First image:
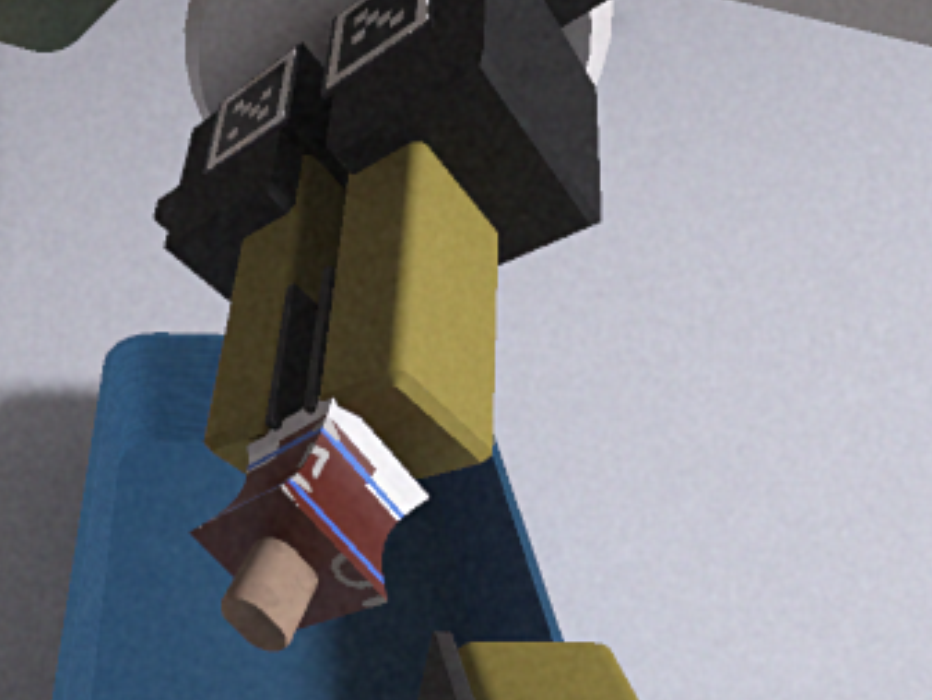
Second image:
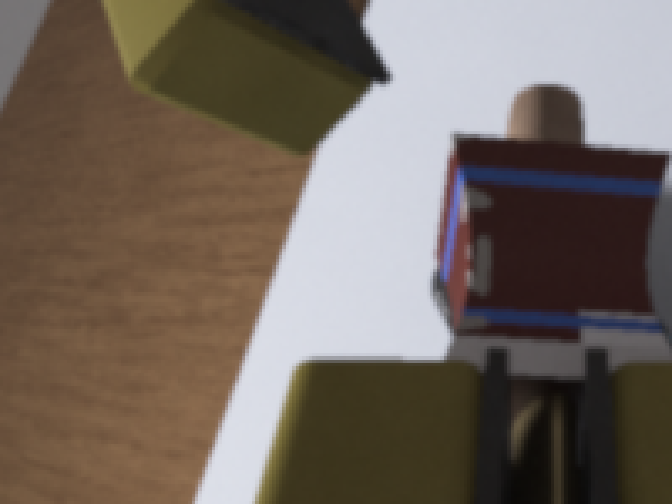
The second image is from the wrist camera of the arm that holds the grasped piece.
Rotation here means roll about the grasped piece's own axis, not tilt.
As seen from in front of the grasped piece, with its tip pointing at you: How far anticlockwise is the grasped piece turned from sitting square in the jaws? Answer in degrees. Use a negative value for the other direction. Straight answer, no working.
9
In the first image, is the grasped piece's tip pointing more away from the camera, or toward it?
Toward
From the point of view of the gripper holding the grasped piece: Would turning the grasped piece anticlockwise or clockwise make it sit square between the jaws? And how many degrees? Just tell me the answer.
9° anticlockwise
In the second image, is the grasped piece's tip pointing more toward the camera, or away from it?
Away
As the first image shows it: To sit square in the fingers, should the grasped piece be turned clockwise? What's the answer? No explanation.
Yes
